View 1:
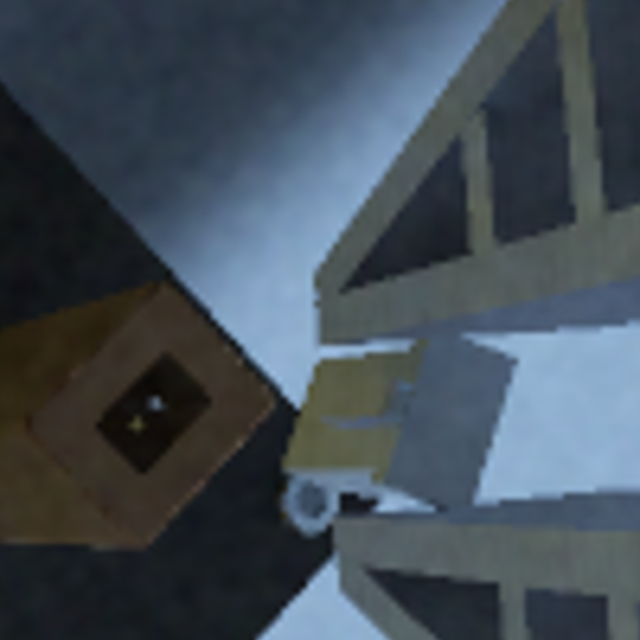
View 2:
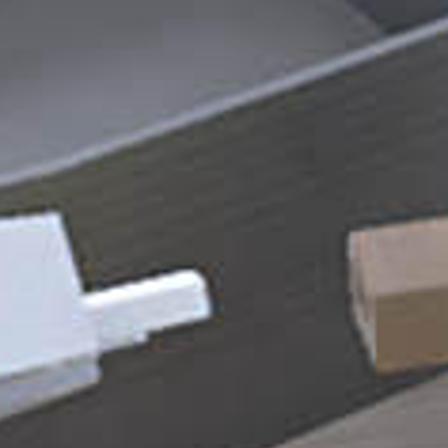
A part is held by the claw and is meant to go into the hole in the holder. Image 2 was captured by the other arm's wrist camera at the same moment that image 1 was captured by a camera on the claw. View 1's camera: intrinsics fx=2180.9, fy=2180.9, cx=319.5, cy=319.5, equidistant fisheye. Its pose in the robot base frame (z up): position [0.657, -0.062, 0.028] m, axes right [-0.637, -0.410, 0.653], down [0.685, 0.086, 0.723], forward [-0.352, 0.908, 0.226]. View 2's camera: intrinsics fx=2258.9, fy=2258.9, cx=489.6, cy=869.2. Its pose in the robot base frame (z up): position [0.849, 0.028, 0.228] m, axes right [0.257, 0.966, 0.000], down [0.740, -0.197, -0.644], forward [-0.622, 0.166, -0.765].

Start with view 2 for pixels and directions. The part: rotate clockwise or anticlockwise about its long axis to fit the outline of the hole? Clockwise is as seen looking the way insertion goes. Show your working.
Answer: Across its tip, its midline runs from (197, 275) to (206, 311)
Matched to the hole, that would run from (199, 278) to (204, 308)
So it's rolled about 26° anticlockwise
So: Clockwise

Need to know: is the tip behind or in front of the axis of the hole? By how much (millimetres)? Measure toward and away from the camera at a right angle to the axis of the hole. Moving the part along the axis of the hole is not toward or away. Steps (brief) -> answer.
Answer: View 2: tip at (202, 293), hole at (362, 303)
View 1: tip at (332, 426), hole at (154, 413)
Let g be the gap along the axis, d the offset away from view 2's camera, and s the offset downward in view 2
s ≈ -4.2 mm
In view 2 it looks 19.2 mm out along the axis: 0.99 g + 0.16 d = 19.2
In view 1 it looks 2.2 mm across the axis (down is positive): -0.96 d - 0.29 s = 2.2
Solving: g = 19.6 mm, d = -1.0 mm
So: In front, 1.0 mm

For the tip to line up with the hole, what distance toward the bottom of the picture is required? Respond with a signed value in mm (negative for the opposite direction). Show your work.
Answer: Tip at (202, 293), hole at (362, 303)
Gap along the axis ≈ 19.6 mm
Pushed straight in, it lands at (358, 268)
Its miss has a component of 34.5 px toward the top of the picture
Scale that way ≈ 8.32 px/mm
Offset = 34.5 / 8.32 = 4.1 mm
So: 4.1

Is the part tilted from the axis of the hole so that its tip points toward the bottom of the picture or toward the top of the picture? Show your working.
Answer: Tip at (202, 293)
10 mm back along its center line: (122, 312)
If it were straight, that would be at (120, 306)
The difference has a component of 6.3 px toward the bottom of the picture
At about 8.52 px/mm, that's 6.3 / 8.52 = 0.7 mm
Its back end leans asin(0.7 / 10) = 4° that way, so its tip points toward the top of the picture
So: Up

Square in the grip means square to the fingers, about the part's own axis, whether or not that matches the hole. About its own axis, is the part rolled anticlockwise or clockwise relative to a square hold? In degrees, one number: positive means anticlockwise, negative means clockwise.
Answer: -23
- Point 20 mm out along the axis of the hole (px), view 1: (272, 397)
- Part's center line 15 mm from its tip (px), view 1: (430, 421)
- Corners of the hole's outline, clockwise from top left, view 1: (166, 348), (214, 400), (142, 477), (92, 425)
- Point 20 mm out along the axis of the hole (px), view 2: (204, 328)
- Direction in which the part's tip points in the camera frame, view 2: [0.94, -0.27, 0.18]
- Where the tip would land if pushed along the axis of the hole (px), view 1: (209, 438)

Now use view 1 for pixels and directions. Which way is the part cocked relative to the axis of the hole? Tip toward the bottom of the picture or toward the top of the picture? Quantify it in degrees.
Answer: Up, 1 degree

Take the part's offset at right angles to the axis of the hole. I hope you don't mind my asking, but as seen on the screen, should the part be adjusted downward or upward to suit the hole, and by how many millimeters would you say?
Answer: Upward, 2.1 mm
